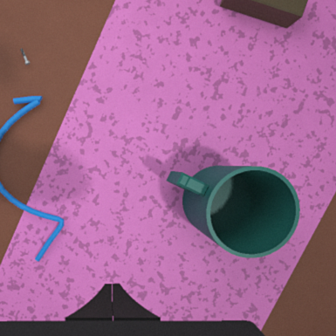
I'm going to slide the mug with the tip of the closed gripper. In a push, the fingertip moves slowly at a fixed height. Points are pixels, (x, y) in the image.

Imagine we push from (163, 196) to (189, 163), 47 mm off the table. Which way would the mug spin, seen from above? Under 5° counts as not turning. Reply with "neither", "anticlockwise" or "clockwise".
clockwise

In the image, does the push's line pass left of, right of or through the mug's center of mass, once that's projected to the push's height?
Left of it

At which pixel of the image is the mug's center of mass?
(224, 202)
